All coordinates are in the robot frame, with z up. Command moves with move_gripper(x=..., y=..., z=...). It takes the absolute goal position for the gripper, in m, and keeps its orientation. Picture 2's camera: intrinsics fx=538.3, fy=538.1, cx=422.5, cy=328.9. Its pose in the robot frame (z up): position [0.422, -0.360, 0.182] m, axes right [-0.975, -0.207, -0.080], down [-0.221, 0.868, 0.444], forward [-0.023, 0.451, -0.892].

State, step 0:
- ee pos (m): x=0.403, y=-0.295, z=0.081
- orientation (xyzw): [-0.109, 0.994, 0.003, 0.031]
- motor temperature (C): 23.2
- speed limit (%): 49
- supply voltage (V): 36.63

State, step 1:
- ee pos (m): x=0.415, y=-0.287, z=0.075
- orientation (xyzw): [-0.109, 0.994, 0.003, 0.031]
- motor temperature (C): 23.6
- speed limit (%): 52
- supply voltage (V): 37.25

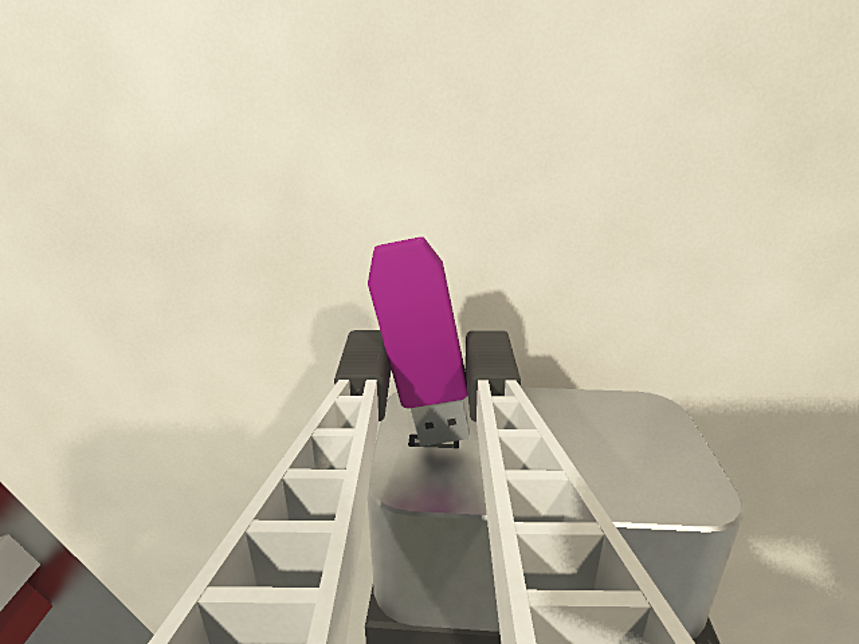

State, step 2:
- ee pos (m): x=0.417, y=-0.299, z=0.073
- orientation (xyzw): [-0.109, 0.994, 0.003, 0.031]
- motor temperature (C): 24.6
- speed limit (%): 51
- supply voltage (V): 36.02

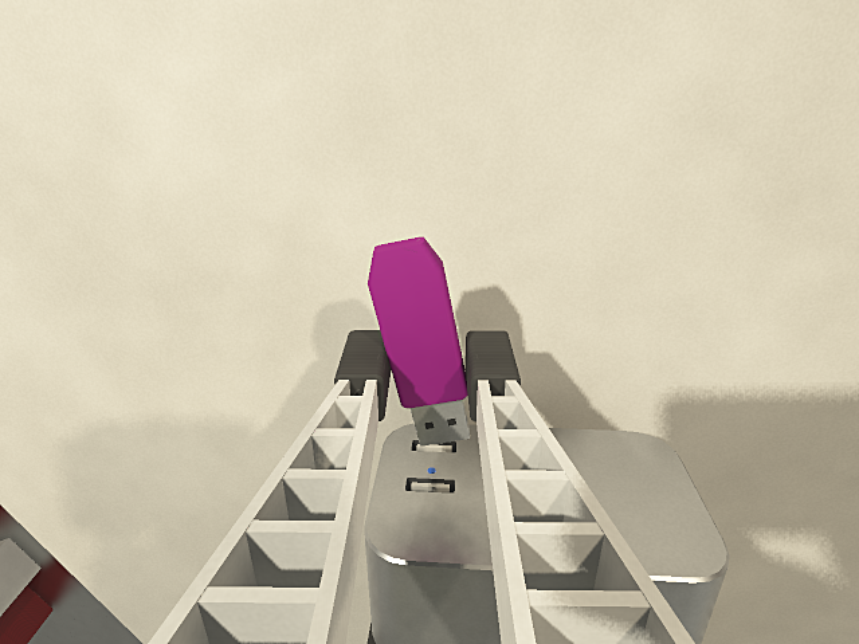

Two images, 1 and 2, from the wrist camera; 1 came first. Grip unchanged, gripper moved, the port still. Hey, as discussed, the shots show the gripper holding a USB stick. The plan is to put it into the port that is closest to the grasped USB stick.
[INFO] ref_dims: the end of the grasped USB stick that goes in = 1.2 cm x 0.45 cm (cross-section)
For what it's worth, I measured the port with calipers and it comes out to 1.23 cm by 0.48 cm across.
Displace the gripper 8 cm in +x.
move_gripper(x=0.497, y=-0.299, z=0.073)
